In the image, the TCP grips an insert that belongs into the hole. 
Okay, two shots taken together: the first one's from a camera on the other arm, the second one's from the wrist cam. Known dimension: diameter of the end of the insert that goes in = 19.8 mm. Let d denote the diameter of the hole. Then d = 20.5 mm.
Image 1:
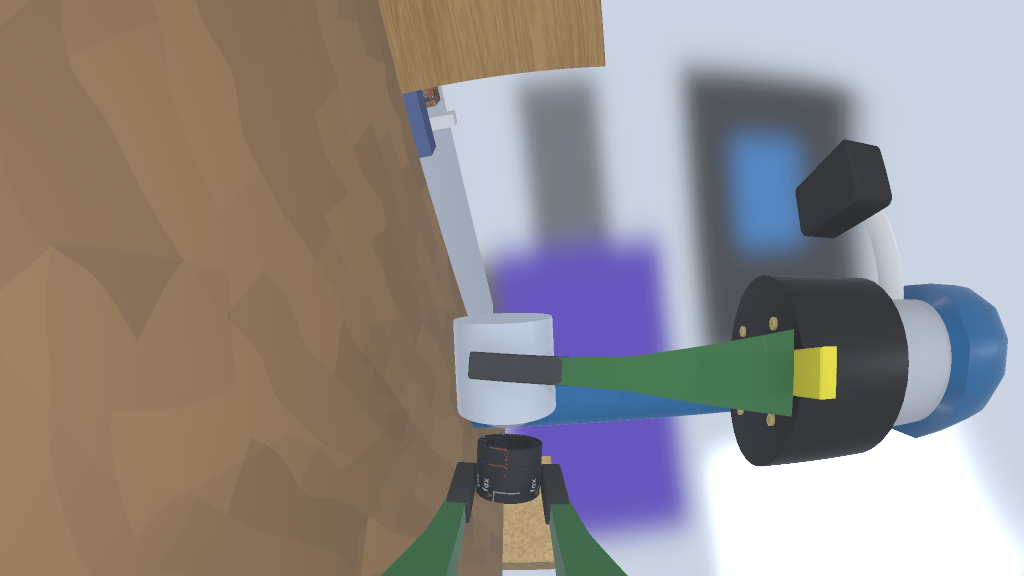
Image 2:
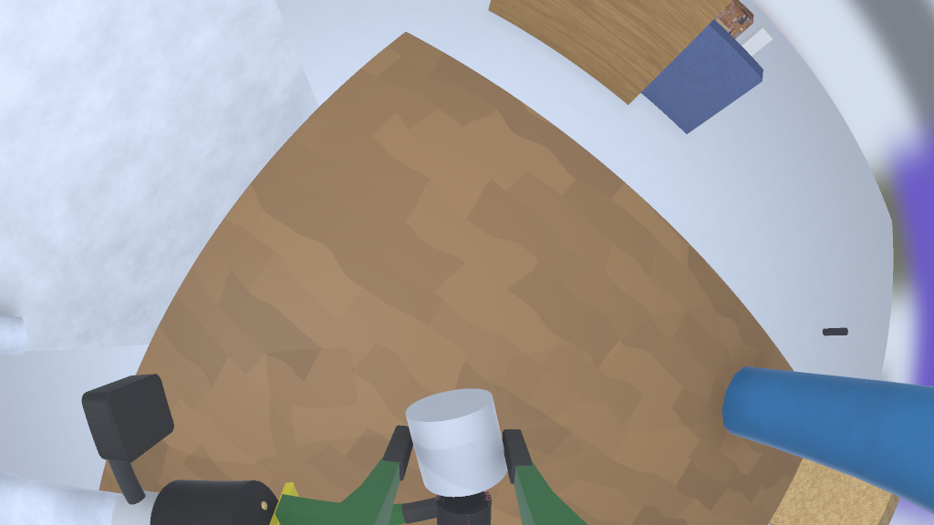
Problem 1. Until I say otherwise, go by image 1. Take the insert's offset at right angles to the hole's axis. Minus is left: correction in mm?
1.5 mm
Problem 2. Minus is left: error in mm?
-1.5 mm
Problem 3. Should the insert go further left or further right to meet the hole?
right
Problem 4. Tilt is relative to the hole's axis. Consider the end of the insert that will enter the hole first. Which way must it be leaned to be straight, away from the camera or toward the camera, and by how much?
Toward the camera, 10°
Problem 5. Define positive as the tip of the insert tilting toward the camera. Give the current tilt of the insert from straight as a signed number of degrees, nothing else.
-10
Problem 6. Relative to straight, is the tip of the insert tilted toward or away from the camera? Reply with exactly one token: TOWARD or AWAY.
AWAY
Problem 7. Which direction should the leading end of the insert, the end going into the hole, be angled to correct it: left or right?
left
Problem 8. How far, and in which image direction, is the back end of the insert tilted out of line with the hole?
5° to the left
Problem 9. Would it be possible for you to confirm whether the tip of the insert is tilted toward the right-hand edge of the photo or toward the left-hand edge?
It is tilted toward the right-hand edge.
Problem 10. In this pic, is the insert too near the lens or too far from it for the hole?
Too far
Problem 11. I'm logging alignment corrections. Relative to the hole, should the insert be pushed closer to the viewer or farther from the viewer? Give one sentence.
It should be pushed closer to the viewer.
